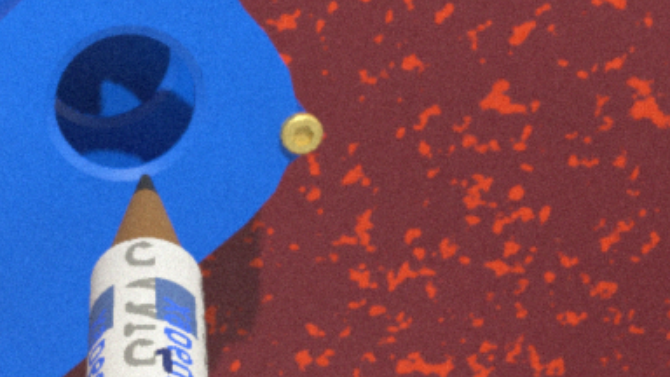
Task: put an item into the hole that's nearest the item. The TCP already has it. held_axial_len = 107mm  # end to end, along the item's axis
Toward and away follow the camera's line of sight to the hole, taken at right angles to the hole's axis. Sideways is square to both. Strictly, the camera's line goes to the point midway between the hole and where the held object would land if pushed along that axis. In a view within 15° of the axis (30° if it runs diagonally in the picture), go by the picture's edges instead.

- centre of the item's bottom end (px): (145, 178)
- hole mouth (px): (125, 104)
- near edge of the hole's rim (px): (100, 41)
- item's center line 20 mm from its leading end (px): (146, 258)
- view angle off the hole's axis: 20°
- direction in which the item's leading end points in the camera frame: [0.10, -0.57, 0.82]
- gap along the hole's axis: 2.5 mm
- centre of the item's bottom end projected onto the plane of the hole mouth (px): (143, 171)
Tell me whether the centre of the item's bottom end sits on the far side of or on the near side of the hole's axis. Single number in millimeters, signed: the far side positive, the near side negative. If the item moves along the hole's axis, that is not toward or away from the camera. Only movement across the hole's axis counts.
+10.4
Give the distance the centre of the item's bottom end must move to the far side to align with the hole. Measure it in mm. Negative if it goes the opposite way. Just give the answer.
-10.4
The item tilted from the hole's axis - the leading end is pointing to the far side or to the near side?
near side
